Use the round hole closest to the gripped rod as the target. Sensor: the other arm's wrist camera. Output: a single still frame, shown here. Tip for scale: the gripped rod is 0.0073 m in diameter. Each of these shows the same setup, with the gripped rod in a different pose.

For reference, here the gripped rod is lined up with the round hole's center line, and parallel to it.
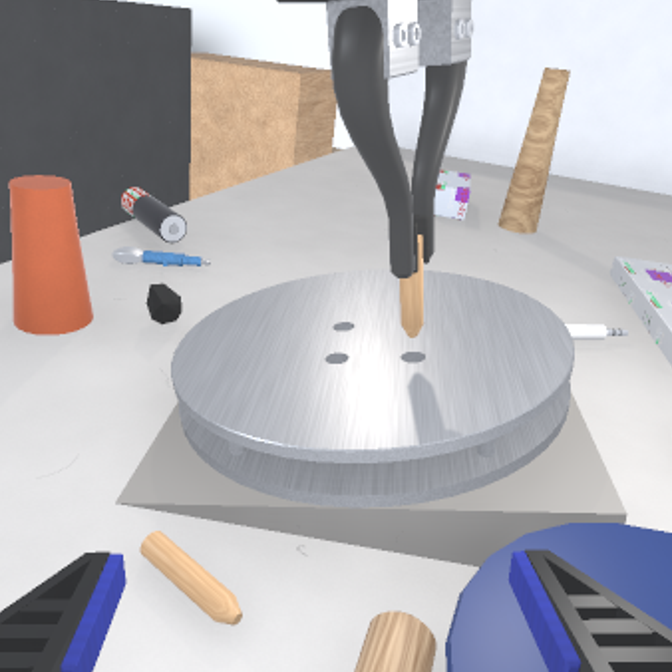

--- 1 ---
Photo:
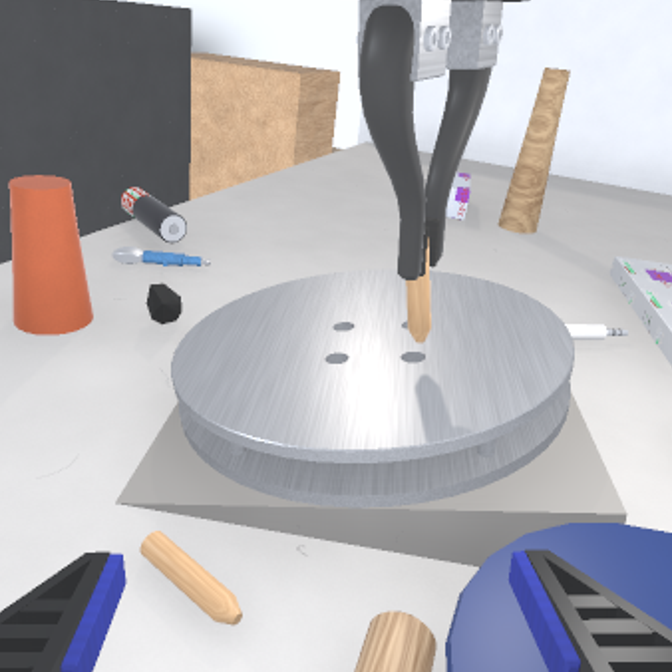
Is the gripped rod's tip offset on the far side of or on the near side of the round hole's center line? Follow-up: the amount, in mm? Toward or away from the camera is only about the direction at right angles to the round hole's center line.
Near side, 2 mm

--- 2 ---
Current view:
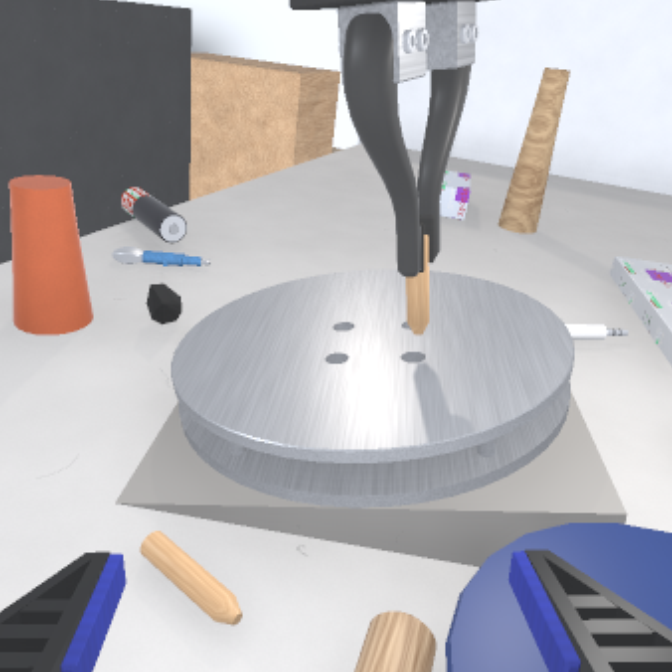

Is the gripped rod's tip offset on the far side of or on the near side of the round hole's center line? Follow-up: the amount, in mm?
Far side, 5 mm

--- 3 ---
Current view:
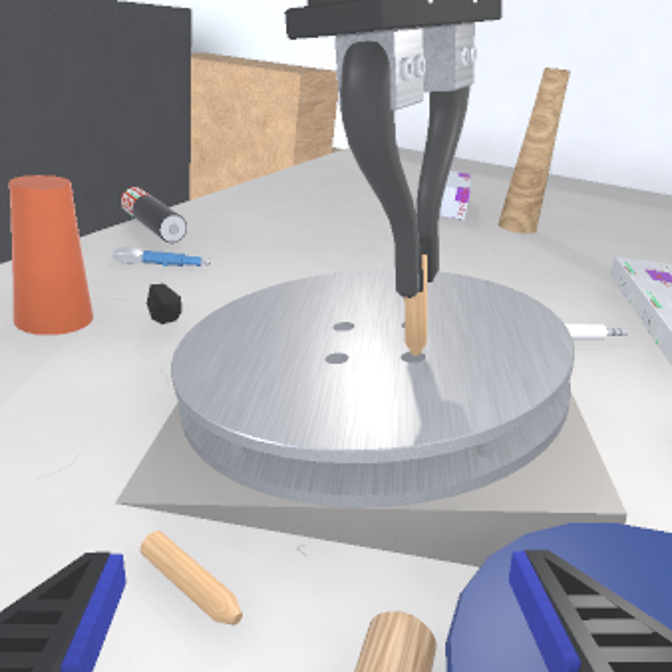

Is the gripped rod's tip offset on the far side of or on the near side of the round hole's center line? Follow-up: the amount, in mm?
Far side, 1 mm

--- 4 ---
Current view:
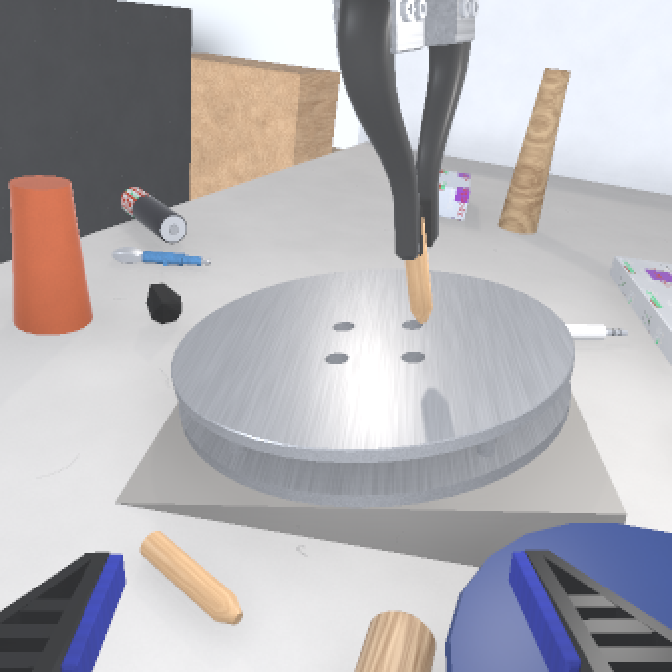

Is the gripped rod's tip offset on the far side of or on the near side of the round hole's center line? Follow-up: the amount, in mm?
Near side, 1 mm
